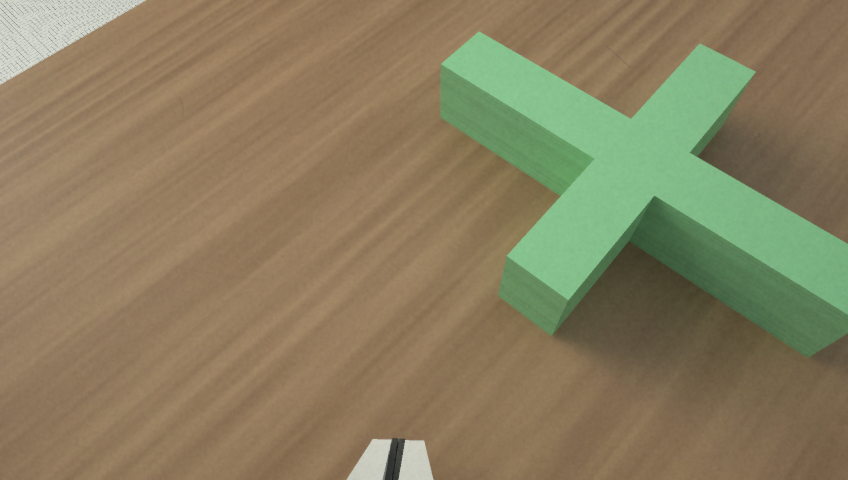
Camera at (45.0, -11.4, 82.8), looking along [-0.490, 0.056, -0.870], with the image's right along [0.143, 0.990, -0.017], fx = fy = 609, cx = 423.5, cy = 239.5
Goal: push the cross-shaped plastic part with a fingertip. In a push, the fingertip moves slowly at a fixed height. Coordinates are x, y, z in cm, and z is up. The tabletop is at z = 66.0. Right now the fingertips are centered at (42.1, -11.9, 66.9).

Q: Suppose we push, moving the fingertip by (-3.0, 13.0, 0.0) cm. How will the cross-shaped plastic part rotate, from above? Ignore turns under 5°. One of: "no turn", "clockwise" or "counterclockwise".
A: counterclockwise

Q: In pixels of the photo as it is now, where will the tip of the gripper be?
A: (835, 275)

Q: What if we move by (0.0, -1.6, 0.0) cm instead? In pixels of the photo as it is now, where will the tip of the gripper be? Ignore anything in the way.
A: (336, 462)

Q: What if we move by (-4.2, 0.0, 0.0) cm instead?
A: (380, 301)
